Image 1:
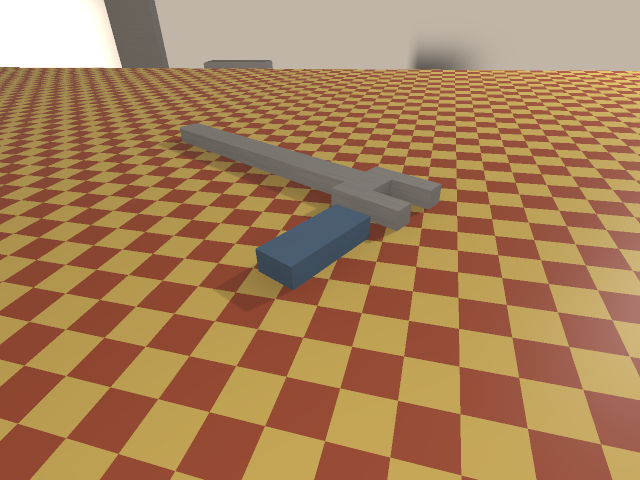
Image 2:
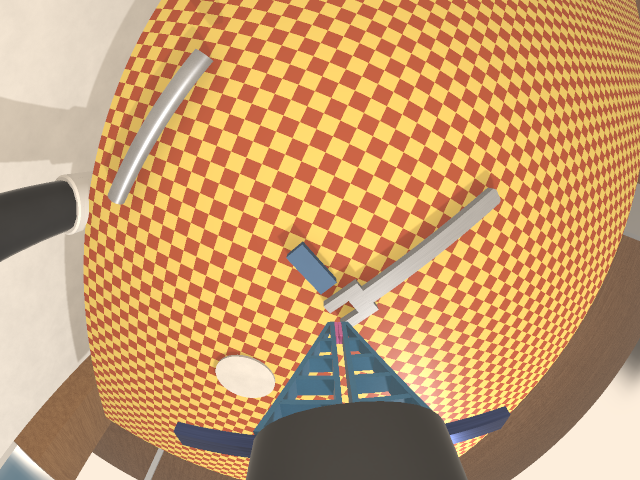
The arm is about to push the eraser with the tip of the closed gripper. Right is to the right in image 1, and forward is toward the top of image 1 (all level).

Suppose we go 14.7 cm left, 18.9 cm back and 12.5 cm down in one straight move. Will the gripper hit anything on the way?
Yes.
